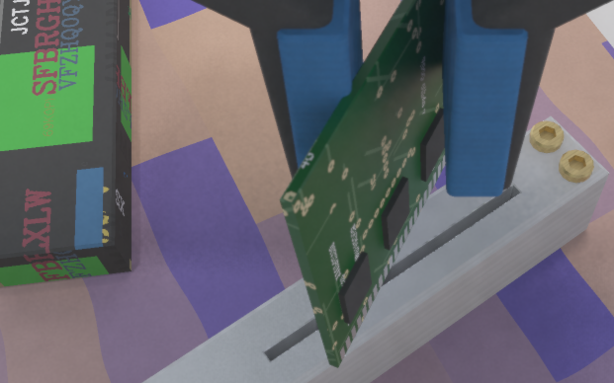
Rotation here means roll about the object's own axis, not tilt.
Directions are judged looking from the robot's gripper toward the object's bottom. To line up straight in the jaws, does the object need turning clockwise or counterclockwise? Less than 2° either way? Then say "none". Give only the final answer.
Counterclockwise
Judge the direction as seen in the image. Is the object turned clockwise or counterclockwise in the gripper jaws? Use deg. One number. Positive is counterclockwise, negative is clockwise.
-25.0
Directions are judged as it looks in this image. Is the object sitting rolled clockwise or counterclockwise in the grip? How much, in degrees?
Clockwise, 25.0°
